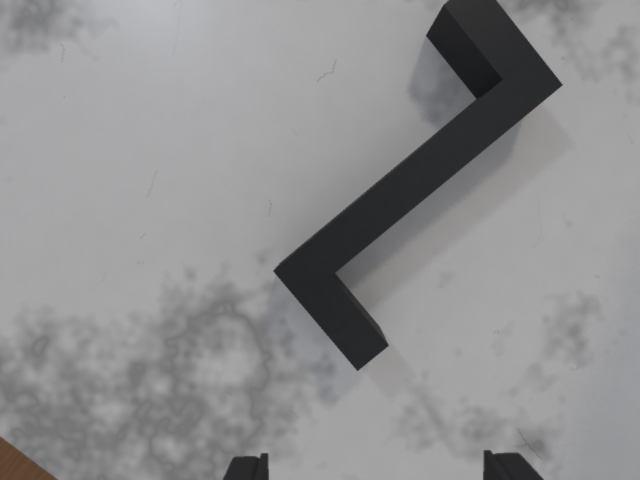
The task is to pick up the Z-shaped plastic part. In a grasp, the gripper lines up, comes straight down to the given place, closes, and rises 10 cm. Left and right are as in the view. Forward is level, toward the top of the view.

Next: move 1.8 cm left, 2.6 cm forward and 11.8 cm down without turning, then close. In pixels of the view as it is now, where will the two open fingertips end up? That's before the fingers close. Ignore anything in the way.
(261, 275) and (356, 274)

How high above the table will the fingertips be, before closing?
0.6 cm

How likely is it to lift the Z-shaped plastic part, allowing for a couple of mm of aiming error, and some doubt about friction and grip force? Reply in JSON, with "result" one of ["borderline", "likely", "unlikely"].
{"result": "likely"}

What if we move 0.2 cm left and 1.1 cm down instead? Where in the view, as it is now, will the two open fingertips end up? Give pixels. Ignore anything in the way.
(265, 448) and (456, 445)

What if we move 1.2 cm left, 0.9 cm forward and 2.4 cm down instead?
(234, 391) and (404, 388)
